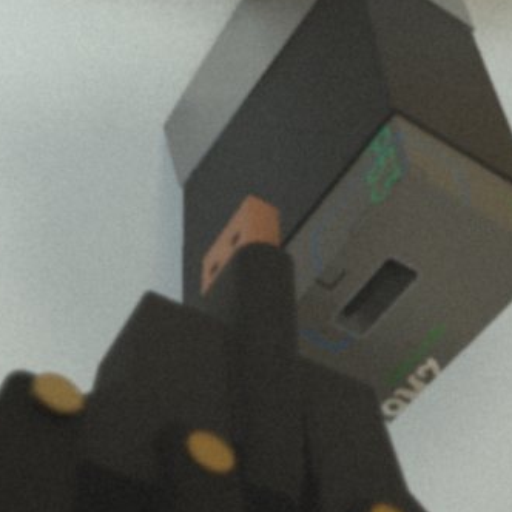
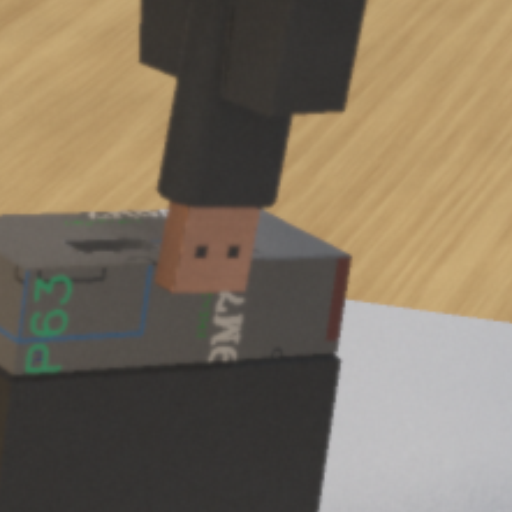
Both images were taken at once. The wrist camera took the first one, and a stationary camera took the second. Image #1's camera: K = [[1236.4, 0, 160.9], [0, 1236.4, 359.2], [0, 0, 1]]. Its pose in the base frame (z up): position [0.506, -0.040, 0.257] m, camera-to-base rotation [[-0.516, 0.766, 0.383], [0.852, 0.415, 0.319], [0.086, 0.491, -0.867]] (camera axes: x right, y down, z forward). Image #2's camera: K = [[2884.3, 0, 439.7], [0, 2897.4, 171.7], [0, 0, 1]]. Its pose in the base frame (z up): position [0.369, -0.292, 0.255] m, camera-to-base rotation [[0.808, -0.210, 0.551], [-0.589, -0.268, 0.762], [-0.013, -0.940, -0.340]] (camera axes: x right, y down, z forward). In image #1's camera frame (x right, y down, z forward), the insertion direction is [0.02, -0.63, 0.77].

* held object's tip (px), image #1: (240, 234)
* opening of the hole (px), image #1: (375, 297)
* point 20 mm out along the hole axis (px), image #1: (394, 394)
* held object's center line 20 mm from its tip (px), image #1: (239, 334)
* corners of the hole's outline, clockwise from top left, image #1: (389, 255), (420, 273), (361, 337), (331, 320)
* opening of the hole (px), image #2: (111, 245)
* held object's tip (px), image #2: (199, 288)
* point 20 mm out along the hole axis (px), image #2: (130, 103)
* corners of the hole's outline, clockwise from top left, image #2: (61, 241), (141, 238), (161, 249), (80, 252)
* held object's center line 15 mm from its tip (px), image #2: (220, 178)
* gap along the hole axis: 0.5 mm
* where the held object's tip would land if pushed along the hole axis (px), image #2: (199, 291)
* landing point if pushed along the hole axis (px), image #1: (240, 232)
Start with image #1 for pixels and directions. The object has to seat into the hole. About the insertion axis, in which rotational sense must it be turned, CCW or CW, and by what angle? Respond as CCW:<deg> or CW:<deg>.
CW:4
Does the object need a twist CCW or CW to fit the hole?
It needs a 4° twist CW.
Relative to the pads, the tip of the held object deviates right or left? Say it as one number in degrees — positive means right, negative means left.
1
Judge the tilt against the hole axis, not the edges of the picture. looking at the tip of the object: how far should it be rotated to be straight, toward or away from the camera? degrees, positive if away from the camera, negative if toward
+2°
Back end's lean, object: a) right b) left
b
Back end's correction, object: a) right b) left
a
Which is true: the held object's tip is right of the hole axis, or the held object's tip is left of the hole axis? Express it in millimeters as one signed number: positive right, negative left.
-16.5
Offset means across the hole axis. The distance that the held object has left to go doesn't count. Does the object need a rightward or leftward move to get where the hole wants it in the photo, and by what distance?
Rightward, 16.5 mm
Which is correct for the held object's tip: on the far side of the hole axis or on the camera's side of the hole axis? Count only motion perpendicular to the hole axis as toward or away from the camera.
camera's side
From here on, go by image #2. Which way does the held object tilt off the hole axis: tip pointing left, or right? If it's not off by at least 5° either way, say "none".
none
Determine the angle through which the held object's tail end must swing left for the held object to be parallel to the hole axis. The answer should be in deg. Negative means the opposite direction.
3
